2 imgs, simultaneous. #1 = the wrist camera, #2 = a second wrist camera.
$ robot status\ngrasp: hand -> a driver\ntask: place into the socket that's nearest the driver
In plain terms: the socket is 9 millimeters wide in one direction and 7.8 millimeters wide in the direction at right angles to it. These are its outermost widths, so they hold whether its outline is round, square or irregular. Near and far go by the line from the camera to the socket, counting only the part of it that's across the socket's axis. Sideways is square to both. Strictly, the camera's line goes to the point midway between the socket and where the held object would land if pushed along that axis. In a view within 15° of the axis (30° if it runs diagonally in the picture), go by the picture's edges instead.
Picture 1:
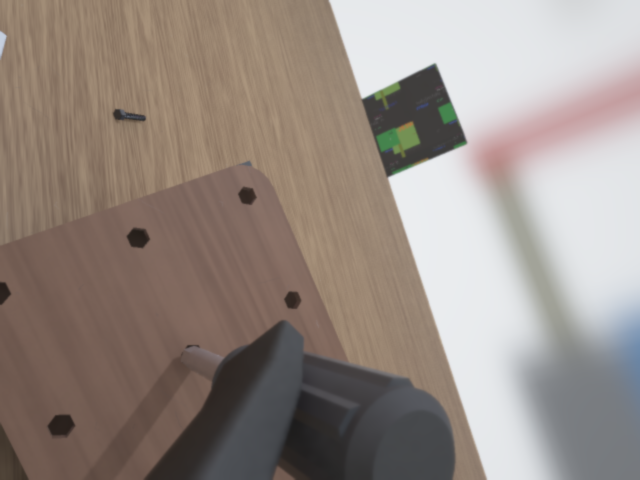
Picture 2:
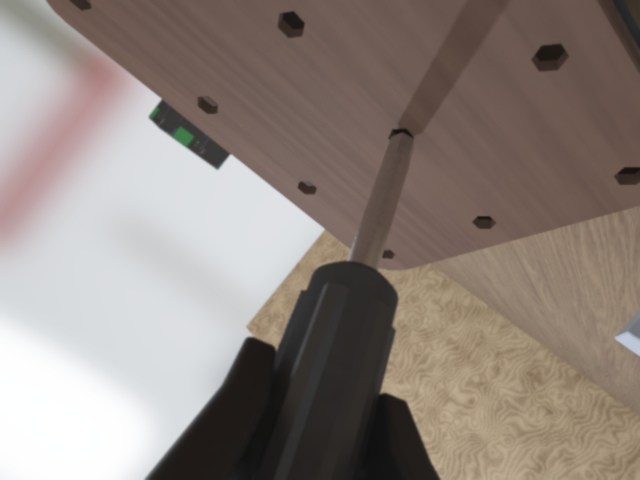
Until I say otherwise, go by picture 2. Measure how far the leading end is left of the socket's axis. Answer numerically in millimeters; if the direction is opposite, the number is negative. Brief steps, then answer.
Leading end at x=402, y=142, socket at x=401, y=137
Gap along the axis ≈ 2.8 mm
Pushed straight in, it lands at x=404, y=136
Its miss has a component of 2.8 px right
Scale that way ≈ 3.0 px/mm
Offset = 2.8 / 3.0 = 0.9 mm
=> -0.9
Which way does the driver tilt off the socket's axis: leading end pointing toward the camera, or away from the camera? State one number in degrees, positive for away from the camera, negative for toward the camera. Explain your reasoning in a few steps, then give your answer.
If it were straight, the driver would be seen about 43° from end-on
It's seen about 41° from end-on
Its tail end leans 43 - 41 = 2° toward the camera, so its leading end points away from the camera
=> 2
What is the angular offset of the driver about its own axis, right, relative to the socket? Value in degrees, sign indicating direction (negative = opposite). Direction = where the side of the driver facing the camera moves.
-21
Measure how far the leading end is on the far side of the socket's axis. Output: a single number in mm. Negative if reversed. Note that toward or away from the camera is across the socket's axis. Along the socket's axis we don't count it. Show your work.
Picture 2: leading end at x=402, y=142, socket at x=401, y=137
Picture 1: leading end at x=191, y=356, socket at x=192, y=354
Let g be the gap along the axis, d the offset away from picture 2's camera, and s the offset to the right in picture 2
s ≈ 0.9 mm
In picture 2 it looks 1.3 mm out along the axis: 0.68 g + 0.73 d = 1.3
In picture 1 it looks 0.8 mm across the axis (down is positive): -0.99 d - 0.11 s = 0.8
Solving: g = 2.9 mm, d = -0.9 mm
=> -0.9
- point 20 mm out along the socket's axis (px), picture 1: x=206, y=358
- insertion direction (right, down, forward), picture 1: [-0.48, 0.13, 0.87]
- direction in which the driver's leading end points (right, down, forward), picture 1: [-0.50, 0.07, 0.86]
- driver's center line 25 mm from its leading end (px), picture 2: x=385, y=195
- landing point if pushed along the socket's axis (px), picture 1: x=189, y=356
